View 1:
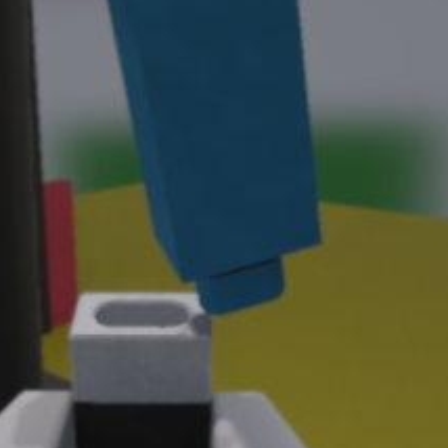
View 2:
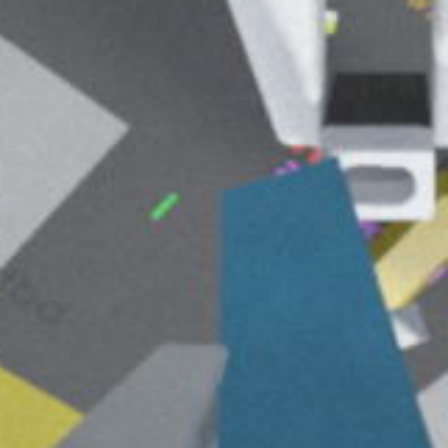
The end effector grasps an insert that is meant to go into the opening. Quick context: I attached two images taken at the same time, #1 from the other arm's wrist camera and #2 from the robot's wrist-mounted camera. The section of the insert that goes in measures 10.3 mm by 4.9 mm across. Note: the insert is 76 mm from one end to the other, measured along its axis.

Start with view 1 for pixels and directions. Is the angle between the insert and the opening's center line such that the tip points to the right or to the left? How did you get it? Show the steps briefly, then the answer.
Tip at x=242, y=297
30 mm back along its center line: x=203, y=38
If it were straight, that would be at x=251, y=30
The difference has a component of 49.1 px to the left
At about 10.09 px/mm, that's 49.1 / 10.09 = 4.9 mm
Its tail end leans asin(4.9 / 30) = 9° that way, so its tip points to the right
So: Right

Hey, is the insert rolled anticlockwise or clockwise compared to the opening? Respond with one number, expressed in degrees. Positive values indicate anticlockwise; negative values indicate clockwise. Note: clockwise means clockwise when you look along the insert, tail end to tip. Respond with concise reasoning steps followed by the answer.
Across its tip, its midline runs from x=203, y=309 to x=281, y=286
Matched to the opening, that would run from x=201, y=303 to x=284, y=291
So it's rolled about 16° anticlockwise
So: 16

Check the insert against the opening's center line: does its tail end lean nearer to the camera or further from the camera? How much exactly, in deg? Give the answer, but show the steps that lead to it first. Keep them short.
If it were straight, the insert would be seen about 62° from end-on
It's seen about 58° from end-on
Its tail end leans 62 - 58 = 4° nearer to the camera, so its tip points further from the camera
So: 4° nearer

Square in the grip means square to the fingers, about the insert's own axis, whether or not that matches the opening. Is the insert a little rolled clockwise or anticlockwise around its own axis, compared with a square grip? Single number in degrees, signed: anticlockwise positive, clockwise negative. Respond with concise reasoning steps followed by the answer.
Across its tip, its midline runs from x=203, y=309 to x=281, y=286
Square in the fingers, that would run from x=201, y=303 to x=284, y=292
So it's rolled about 16° anticlockwise
So: 16

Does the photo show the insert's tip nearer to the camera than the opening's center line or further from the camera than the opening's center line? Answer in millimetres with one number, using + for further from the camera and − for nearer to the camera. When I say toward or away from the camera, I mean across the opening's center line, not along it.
0.9

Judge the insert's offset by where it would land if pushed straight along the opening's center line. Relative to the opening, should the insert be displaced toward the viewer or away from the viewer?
Toward the viewer

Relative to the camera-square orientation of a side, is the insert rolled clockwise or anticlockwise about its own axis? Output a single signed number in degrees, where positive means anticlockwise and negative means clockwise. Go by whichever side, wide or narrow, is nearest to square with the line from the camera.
15
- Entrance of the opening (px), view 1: x=142, y=313
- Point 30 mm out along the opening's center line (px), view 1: x=136, y=49
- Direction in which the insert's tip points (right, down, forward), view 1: [0.17, 0.90, 0.41]
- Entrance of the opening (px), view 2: x=376, y=185
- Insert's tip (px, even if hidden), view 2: x=290, y=194
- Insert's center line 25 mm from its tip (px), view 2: x=304, y=276
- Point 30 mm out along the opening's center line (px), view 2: x=370, y=302
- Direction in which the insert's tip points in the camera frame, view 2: [-0.13, -0.28, 0.95]
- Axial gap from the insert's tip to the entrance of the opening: 1.7 mm
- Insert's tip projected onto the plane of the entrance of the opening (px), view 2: x=292, y=188
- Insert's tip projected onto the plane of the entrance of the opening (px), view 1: x=242, y=310

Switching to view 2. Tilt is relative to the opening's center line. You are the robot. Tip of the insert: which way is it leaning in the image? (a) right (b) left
b

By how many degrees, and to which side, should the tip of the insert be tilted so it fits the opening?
9° to the right
